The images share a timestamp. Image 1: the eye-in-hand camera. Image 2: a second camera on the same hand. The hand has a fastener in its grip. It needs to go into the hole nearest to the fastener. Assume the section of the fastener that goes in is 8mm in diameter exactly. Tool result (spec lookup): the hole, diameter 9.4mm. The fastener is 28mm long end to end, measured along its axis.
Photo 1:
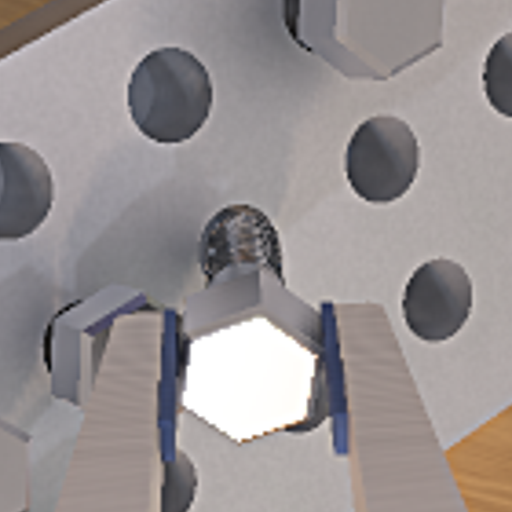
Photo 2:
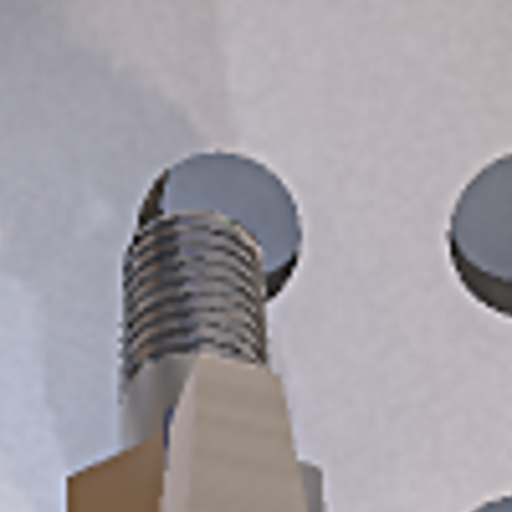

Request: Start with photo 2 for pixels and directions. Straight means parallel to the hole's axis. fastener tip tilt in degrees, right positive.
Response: -5
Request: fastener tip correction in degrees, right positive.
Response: 5
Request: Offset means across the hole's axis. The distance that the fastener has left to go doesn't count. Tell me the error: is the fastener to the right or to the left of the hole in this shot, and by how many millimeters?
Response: To the left, 1.1 millimeters
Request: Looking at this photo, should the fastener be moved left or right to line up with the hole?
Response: It should be moved right.
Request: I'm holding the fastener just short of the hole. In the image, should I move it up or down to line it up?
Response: up
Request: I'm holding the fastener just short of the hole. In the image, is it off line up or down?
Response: down
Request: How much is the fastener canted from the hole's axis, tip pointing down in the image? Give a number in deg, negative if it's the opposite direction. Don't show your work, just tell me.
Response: -32
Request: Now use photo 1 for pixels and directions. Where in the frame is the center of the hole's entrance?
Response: [238, 249]
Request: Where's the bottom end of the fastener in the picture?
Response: [243, 248]
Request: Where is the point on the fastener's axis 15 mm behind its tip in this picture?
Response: [246, 314]
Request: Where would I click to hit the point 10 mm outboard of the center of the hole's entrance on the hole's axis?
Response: [286, 260]
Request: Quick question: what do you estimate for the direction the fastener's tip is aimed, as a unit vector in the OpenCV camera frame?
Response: [0.01, -0.54, 0.84]
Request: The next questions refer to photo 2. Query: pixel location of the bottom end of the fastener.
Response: [193, 262]
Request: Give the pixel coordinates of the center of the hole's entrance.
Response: [218, 236]
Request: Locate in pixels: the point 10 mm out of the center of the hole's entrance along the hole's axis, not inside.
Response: [203, 262]
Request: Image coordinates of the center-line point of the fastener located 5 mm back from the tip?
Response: [194, 322]
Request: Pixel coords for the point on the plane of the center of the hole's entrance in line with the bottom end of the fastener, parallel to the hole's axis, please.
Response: [199, 252]
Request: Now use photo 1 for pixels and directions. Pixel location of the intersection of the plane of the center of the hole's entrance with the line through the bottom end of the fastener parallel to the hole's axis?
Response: [227, 245]
